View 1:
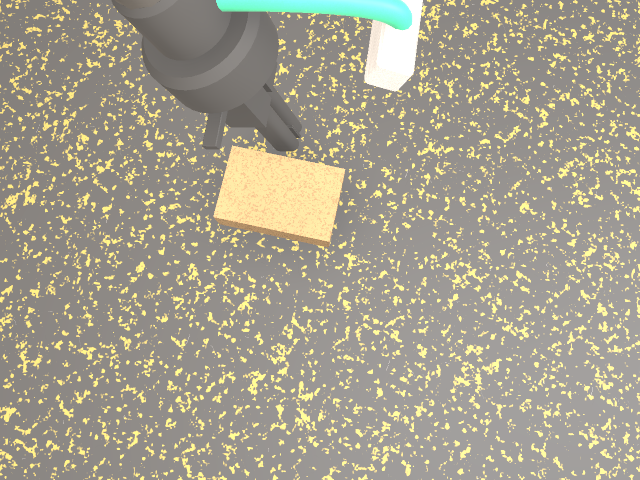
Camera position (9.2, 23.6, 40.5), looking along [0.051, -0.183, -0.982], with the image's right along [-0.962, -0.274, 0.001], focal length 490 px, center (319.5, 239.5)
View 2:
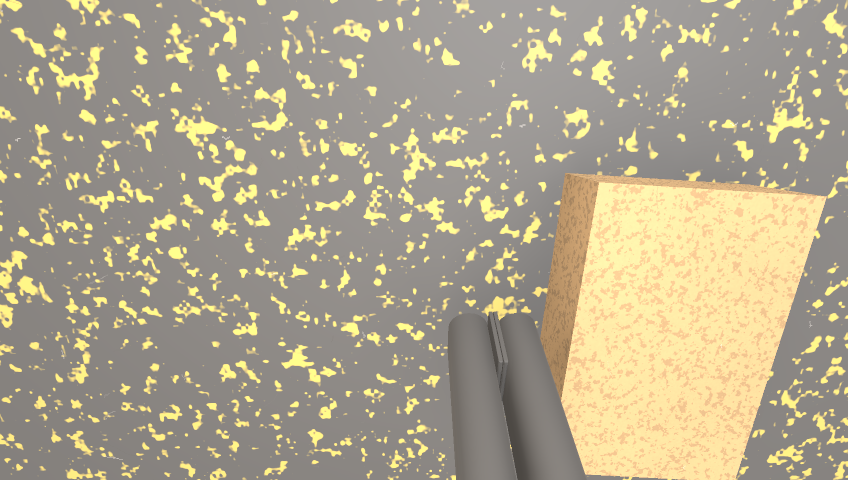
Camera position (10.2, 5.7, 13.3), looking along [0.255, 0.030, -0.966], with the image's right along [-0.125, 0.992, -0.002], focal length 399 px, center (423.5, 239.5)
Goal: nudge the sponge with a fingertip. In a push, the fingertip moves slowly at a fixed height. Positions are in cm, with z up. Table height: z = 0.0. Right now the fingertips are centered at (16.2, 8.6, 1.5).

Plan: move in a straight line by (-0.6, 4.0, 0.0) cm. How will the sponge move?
It slides along with almost no turn.
